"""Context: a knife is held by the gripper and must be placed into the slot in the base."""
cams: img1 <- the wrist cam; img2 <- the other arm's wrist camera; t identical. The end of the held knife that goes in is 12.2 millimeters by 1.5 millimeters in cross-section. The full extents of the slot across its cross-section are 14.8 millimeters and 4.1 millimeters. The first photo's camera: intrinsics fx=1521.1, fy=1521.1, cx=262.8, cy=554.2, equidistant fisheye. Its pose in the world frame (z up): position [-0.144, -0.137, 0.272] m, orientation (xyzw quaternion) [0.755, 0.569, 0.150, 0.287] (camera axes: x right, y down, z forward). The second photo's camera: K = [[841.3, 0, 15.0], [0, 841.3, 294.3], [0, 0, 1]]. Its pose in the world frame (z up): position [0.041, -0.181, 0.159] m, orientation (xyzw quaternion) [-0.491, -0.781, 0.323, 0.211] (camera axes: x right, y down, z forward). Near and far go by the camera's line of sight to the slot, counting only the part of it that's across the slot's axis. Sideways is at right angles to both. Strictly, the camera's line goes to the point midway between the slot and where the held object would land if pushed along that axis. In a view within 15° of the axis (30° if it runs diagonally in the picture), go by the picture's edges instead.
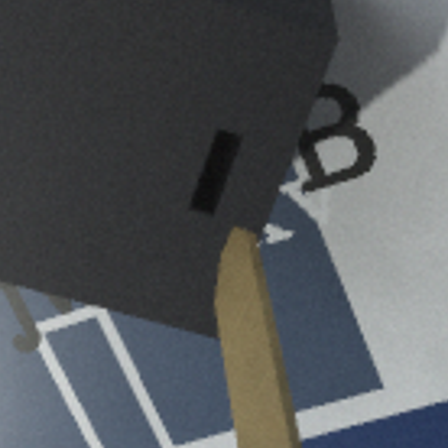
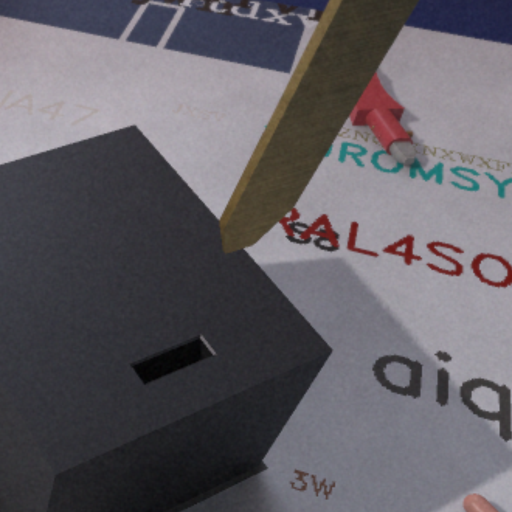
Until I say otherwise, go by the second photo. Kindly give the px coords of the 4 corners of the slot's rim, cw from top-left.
[132, 364], [200, 336], [213, 353], [145, 382]
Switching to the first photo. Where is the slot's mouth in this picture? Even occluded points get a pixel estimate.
[216, 173]
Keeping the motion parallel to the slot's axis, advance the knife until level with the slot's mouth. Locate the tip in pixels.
[228, 156]
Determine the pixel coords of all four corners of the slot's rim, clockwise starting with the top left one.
[218, 130], [243, 137], [214, 215], [190, 208]
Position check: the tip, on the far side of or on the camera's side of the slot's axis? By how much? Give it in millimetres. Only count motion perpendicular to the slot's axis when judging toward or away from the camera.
Camera's side, 3 mm
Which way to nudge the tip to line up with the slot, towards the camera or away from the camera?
Away
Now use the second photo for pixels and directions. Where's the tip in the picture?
[238, 247]
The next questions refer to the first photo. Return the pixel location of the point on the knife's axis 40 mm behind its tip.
[259, 400]
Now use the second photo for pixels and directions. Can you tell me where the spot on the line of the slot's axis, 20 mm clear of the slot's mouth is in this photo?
[201, 288]
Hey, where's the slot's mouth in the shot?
[173, 359]
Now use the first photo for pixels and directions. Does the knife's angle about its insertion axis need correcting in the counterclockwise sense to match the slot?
Yes.
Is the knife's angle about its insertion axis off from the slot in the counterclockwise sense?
No.
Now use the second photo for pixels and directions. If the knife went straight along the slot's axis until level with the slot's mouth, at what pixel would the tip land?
[192, 356]
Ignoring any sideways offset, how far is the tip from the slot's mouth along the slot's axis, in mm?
29 mm
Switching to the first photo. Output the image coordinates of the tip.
[229, 241]
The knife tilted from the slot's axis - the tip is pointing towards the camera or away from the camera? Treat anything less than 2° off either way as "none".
none
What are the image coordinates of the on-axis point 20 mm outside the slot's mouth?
[216, 230]
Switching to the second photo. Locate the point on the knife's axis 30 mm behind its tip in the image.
[320, 99]
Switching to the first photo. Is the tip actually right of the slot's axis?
Yes
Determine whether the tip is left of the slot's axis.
No
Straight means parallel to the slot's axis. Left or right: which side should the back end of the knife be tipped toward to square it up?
Left
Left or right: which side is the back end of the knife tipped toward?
Right
